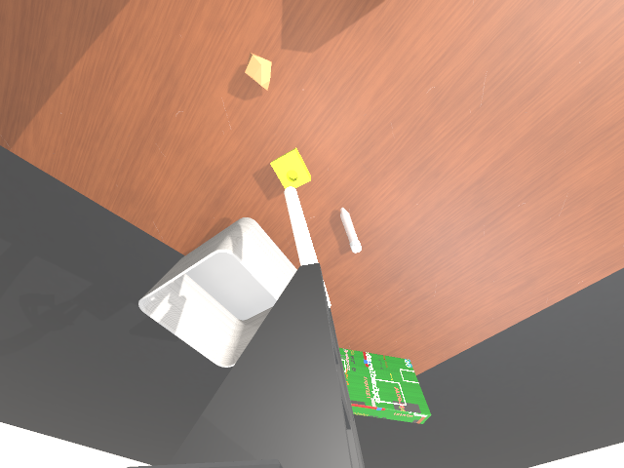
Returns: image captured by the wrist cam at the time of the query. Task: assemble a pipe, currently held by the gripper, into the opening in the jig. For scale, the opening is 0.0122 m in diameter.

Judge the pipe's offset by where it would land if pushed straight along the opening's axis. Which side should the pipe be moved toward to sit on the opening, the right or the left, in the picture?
left
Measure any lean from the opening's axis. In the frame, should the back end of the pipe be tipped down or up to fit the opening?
up
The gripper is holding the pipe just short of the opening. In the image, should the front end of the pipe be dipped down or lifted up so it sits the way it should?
down
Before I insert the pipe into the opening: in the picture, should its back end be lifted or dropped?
Lifted
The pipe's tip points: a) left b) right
a
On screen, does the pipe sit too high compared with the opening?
No
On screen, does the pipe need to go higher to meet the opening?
Yes
